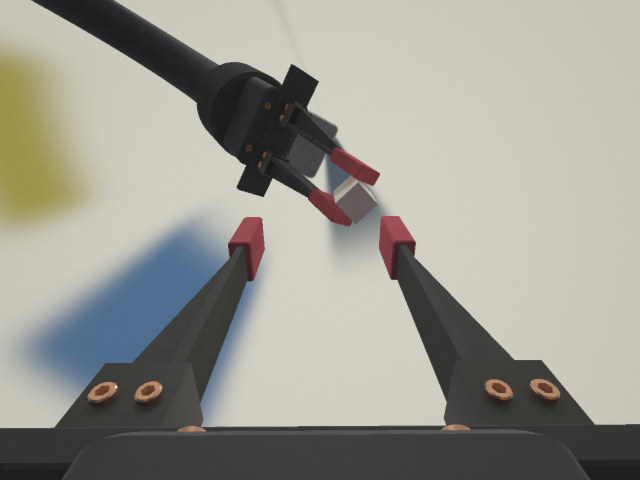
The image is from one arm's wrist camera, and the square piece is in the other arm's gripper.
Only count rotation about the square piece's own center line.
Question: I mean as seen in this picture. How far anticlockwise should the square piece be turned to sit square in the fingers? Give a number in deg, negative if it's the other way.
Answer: 19
